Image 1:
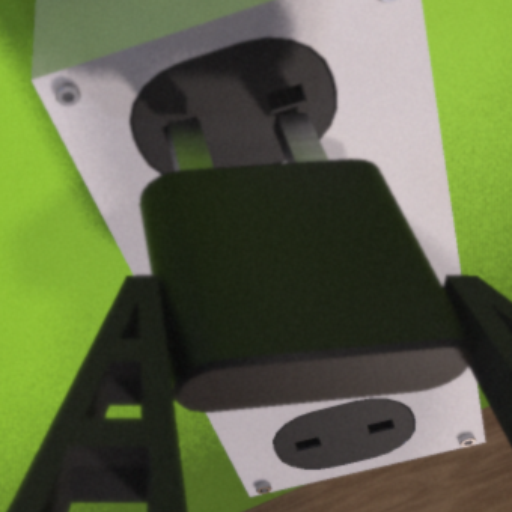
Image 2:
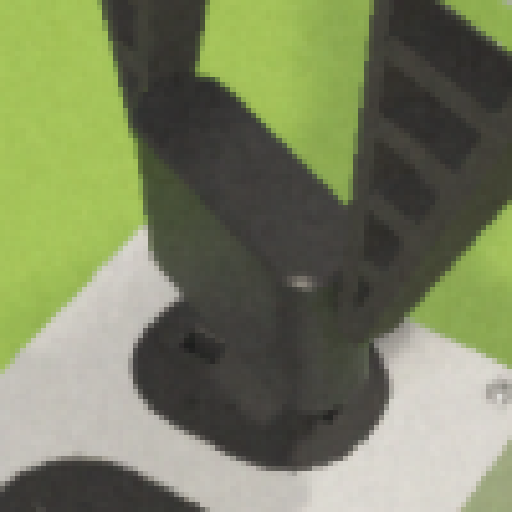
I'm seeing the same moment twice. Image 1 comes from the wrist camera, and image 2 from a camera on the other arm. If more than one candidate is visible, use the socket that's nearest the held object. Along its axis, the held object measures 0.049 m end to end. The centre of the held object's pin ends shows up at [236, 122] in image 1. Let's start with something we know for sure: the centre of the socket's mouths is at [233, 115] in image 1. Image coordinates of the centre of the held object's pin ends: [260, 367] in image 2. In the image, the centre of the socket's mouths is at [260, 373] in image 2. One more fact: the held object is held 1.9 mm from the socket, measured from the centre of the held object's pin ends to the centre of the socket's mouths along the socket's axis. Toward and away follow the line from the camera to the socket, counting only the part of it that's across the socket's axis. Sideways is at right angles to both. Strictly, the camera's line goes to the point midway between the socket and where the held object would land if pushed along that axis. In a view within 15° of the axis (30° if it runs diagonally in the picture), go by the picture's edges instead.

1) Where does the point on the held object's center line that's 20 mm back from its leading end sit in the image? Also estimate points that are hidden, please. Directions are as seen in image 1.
[265, 206]

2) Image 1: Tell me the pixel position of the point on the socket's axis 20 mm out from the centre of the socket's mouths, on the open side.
[259, 188]

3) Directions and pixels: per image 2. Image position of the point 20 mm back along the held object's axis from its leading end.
[255, 294]

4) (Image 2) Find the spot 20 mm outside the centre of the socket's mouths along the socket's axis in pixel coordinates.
[265, 290]

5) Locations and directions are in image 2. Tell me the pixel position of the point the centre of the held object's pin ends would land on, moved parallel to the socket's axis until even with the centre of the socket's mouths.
[259, 374]

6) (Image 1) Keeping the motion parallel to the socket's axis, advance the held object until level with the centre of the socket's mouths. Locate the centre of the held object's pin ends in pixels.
[234, 116]

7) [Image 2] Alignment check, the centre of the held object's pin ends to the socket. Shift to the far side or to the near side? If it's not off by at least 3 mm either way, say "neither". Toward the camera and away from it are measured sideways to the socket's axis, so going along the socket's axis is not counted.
neither

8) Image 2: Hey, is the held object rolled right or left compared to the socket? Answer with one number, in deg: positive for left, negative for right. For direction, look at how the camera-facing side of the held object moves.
20.5

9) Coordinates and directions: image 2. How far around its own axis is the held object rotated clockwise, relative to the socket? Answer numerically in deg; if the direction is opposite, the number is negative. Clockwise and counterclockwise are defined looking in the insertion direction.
20.5

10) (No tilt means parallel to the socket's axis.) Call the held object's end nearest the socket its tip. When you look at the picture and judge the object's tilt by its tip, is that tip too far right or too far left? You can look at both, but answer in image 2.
The tip is too far right.

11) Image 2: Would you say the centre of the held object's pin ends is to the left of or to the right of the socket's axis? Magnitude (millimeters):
0.1 mm left

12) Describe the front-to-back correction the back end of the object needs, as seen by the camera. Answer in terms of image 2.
Leaning away from the camera

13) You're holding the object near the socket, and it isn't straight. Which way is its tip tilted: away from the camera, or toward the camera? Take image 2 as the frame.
away

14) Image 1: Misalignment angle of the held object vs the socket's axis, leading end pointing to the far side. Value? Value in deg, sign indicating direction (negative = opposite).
-7.8

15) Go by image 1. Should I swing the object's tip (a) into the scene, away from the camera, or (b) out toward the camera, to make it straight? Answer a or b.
a
